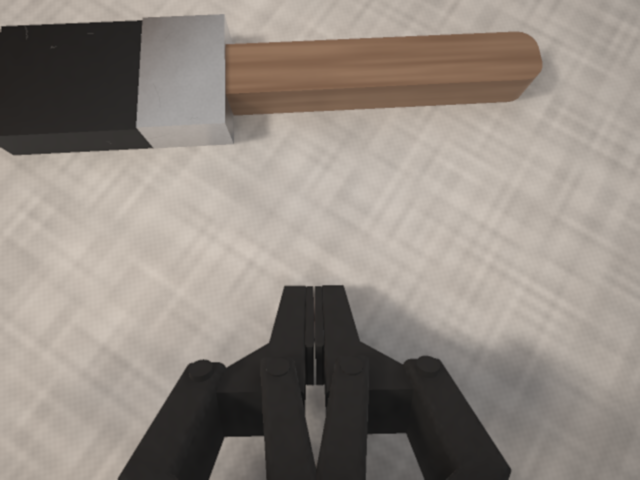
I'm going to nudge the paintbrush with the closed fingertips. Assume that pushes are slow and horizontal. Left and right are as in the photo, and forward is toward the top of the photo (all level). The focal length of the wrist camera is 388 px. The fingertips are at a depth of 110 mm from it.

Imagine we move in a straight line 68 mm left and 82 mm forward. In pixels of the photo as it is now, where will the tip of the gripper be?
(111, 54)

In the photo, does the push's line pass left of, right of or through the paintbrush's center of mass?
Left of it

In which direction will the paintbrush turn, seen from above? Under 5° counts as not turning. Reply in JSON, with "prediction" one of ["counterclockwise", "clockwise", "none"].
{"prediction": "clockwise"}
